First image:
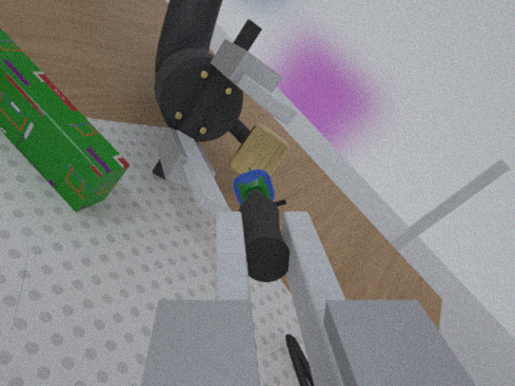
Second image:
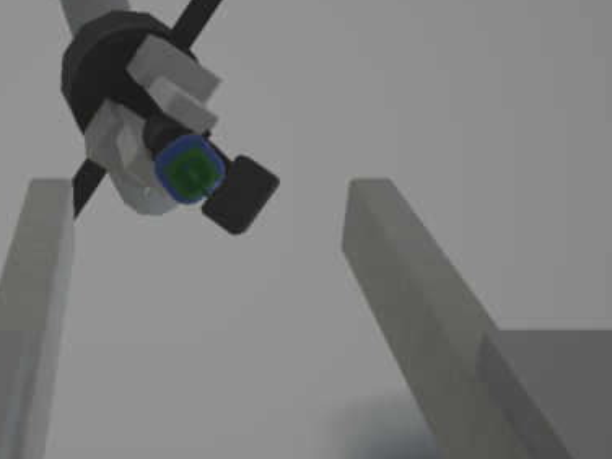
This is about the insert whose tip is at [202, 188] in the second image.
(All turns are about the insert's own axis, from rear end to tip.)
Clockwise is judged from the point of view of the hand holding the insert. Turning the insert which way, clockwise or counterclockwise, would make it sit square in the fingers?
Clockwise
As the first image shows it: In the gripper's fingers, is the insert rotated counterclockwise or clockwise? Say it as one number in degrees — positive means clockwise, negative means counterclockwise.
-19
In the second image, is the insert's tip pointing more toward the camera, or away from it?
Toward
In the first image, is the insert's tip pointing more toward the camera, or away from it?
Away
